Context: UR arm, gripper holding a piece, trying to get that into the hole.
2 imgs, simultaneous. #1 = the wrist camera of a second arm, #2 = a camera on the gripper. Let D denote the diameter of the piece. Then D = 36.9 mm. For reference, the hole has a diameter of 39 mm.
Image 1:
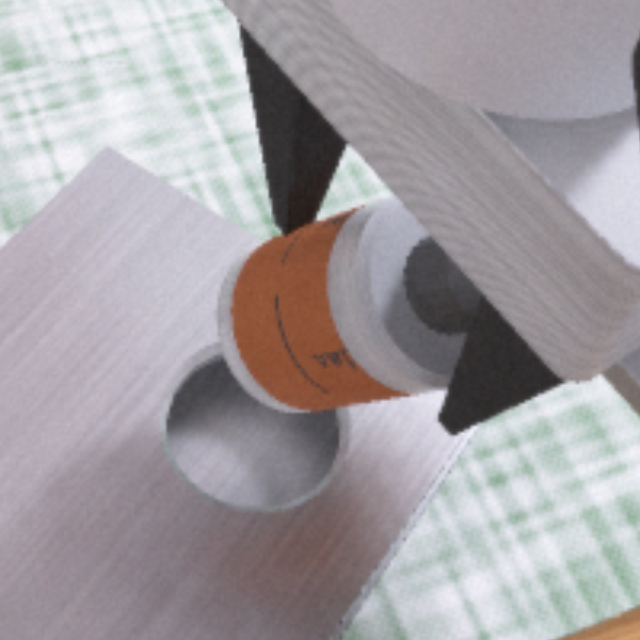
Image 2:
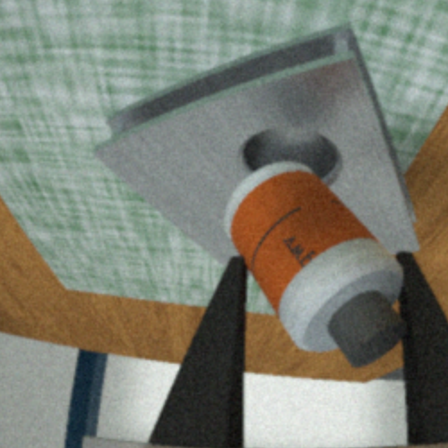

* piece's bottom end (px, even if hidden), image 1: (287, 325)
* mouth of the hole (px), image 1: (254, 420)
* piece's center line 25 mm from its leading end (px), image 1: (355, 307)
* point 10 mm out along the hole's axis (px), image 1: (258, 398)
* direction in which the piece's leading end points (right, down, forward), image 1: [-0.52, 0.27, 0.81]
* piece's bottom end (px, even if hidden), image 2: (271, 204)
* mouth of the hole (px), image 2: (289, 164)
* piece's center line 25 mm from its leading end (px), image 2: (306, 249)
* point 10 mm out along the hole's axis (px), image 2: (288, 183)
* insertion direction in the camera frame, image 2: [0.02, -0.90, 0.44]
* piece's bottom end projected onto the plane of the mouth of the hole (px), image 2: (276, 149)
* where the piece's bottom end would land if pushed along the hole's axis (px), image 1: (274, 386)
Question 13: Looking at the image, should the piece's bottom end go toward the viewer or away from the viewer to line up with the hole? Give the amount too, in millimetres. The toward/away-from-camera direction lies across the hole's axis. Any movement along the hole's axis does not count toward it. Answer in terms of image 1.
toward, 9 mm
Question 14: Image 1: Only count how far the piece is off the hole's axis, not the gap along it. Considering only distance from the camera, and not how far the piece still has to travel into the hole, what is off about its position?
It is too far from the camera
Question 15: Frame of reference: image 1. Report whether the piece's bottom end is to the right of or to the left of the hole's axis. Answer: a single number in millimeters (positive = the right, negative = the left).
3
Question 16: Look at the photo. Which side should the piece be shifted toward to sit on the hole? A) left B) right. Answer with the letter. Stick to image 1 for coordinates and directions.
A
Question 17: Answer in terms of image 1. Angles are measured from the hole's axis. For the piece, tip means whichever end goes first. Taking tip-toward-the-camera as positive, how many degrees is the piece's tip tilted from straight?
-16 degrees
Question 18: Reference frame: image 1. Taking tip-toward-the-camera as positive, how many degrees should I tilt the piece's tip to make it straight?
16 degrees
